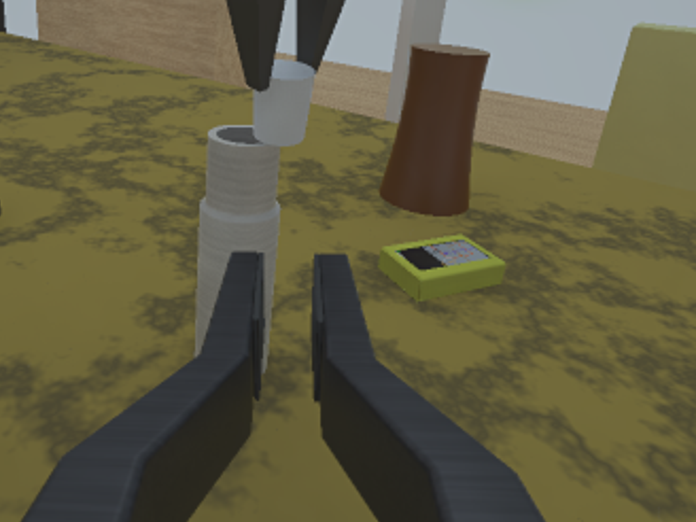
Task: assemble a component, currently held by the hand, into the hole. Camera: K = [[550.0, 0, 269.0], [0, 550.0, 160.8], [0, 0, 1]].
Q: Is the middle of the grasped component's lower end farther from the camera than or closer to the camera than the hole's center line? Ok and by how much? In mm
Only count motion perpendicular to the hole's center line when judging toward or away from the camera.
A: Unclear from this view: probably between 7.0 mm closer and 5.0 mm farther. I'd look again from closer, or from another side.
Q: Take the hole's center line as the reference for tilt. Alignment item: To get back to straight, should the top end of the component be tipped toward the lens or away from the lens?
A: The top end should be tipped 8° away from the lens.
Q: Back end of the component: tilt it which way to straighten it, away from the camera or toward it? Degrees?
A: Away from the camera, 8°
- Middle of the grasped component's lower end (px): (278, 134)
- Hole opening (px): (244, 135)
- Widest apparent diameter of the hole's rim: 57 px
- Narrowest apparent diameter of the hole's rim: 16 px
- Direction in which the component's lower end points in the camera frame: [-0.08, 0.88, 0.46]
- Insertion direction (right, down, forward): [-0.07, 0.94, 0.33]
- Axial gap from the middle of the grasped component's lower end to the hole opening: 1.5 mm
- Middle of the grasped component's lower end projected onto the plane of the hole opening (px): (278, 138)
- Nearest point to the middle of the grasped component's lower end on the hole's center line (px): (245, 131)
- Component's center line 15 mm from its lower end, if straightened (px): (281, 96)
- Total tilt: 8 degrees
